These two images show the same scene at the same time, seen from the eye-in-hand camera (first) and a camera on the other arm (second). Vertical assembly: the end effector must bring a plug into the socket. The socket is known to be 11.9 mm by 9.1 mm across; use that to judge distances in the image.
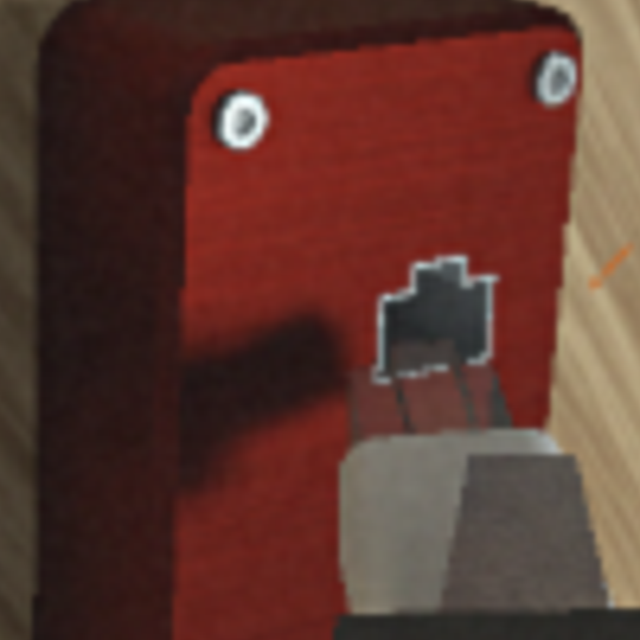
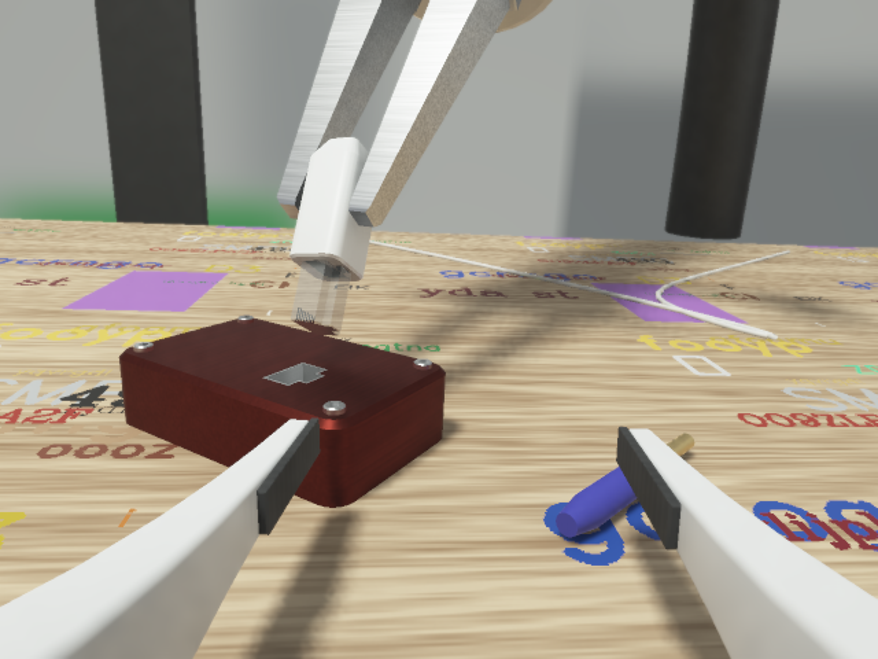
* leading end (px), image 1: (419, 399)
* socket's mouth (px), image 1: (435, 328)
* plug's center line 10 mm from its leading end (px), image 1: (438, 468)
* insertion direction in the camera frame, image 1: [-0.67, -0.37, 0.65]
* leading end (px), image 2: (315, 328)
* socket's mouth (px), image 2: (295, 373)
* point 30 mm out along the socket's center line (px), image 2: (293, 242)
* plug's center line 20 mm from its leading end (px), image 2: (330, 250)
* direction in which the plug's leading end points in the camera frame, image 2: [-0.13, 0.95, -0.27]
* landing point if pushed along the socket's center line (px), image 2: (315, 361)
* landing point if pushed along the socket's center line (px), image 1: (352, 367)

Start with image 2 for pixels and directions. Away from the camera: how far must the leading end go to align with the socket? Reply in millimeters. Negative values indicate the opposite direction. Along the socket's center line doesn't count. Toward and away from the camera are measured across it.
-7.7

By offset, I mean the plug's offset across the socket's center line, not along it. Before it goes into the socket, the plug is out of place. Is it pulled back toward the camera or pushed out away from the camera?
Pushed out

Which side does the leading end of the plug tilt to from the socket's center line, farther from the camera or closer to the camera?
closer

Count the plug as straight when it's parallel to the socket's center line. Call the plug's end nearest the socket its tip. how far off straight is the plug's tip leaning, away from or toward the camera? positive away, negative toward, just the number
-31°

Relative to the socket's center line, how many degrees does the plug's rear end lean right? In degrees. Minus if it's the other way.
12

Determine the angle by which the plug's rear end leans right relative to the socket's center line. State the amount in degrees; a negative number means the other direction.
12

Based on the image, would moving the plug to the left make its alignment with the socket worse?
No

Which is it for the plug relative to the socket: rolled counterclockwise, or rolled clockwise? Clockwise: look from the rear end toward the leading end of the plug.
counterclockwise
